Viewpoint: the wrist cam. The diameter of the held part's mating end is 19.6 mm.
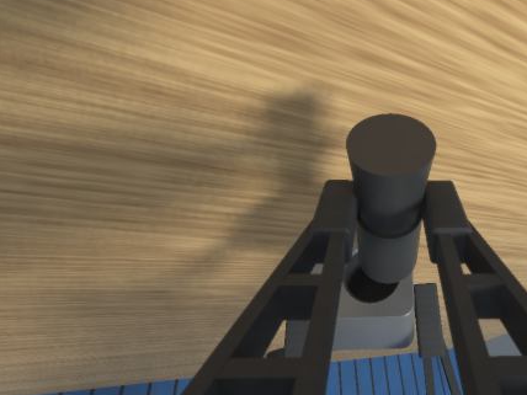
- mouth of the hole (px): (371, 271)
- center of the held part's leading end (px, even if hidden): (387, 256)
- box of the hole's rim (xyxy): [344, 246, 398, 300]
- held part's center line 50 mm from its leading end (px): (390, 151)
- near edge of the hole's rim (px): (375, 299)
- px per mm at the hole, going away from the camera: 2.7
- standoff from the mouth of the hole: 14 mm
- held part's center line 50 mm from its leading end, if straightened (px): (377, 161)
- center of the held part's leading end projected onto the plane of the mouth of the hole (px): (389, 273)

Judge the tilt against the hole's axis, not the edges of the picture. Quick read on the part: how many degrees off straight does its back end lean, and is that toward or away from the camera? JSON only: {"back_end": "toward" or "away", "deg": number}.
{"back_end": "away", "deg": 3}

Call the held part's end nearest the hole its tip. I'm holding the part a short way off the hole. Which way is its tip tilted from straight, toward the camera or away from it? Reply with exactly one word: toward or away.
toward

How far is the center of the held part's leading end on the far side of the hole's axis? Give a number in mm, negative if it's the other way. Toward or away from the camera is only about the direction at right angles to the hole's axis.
-2

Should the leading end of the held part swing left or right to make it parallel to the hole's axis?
right

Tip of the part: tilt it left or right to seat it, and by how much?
Right by 4°
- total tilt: 5 degrees
